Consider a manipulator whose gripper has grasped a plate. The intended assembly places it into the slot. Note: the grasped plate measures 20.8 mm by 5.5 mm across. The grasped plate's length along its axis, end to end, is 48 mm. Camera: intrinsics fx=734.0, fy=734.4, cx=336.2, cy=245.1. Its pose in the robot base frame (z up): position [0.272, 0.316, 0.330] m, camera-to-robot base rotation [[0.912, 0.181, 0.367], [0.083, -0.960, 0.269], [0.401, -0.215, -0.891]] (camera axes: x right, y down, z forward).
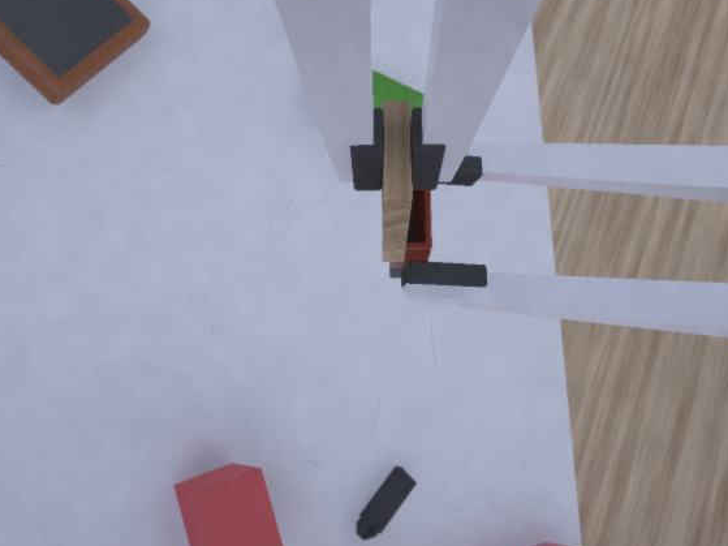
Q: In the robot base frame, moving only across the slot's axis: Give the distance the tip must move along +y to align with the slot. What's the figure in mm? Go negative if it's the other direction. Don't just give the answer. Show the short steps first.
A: Move right ≈ 4.2 mm, along [0.89, -0.03, 0.45]
Move farther from the camera ≈ 6.5 mm, along [0.03, 1.00, 0.01]
y: 4.2 × -0.03 + 6.5 × 1.0 = 6.4 mm
Answer: 6.4
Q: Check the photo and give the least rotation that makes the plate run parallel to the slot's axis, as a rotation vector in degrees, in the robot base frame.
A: [0, 0, 0]
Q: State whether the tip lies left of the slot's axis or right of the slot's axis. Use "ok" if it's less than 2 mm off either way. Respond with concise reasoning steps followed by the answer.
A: Tip at (392,223), slot at (410,201)
Gap along the axis ≈ 0.4 mm
Pushed straight in, it lands at (392,223)
Its miss has a component of 16.1 px left
Scale that way ≈ 3.84 px/mm
Offset = 16.1 / 3.84 = 4.2 mm
Answer: left
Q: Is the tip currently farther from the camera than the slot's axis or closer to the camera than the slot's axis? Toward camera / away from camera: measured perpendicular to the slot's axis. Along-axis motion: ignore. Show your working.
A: Tip at (392,223), slot at (410,201)
Gap along the axis ≈ 0.4 mm
Pushed straight in, it lands at (392,223)
Its miss has a component of 23.8 px closer to the camera
Scale that way ≈ 3.64 px/mm
Offset = 23.8 / 3.64 = 6.5 mm
Answer: closer
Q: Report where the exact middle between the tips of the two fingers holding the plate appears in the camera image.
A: (395,171)
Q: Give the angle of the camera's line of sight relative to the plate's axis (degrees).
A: 18 degrees
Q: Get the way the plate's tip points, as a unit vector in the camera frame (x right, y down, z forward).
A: [0.05, 0.27, 0.96]
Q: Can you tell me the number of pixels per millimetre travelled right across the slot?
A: 3.8
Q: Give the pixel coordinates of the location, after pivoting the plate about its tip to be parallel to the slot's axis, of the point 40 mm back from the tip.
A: (396,164)
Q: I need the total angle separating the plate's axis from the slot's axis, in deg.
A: 0 degrees
